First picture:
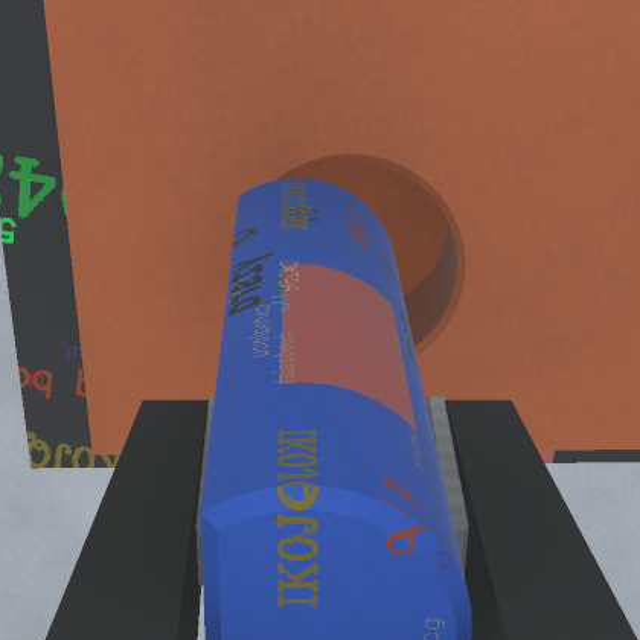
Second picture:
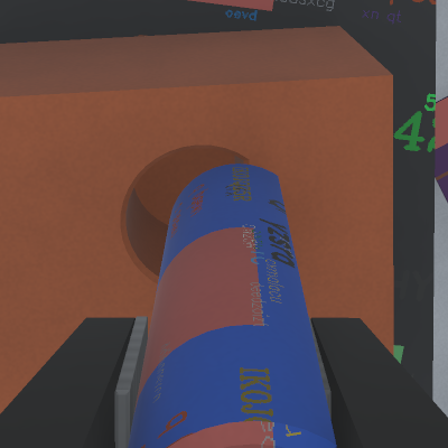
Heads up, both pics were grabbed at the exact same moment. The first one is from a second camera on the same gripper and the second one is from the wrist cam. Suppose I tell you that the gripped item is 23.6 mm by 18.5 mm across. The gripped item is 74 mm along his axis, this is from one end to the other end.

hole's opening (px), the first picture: [349, 268]
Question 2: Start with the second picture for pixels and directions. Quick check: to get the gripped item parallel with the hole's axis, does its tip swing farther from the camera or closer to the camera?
closer
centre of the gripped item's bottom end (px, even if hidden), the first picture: [296, 271]
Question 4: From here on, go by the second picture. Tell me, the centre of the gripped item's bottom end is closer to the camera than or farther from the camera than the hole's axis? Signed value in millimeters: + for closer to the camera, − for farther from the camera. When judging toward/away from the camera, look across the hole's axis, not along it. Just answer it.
-1.1
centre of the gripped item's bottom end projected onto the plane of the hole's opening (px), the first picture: [297, 265]
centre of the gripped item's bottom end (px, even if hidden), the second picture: [237, 228]
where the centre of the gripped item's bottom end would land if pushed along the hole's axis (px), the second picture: [236, 221]
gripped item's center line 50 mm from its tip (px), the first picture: [299, 474]
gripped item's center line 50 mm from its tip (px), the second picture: [245, 395]
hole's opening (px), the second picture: [200, 221]
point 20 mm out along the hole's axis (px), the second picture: [205, 277]
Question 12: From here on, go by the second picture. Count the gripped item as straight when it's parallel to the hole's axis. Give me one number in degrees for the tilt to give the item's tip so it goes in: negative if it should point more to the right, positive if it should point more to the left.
+3°
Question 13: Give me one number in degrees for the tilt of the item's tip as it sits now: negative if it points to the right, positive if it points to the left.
-3°
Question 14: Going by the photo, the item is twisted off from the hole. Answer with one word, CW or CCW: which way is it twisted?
CW
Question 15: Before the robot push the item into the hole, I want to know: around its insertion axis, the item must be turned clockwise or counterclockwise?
Counterclockwise
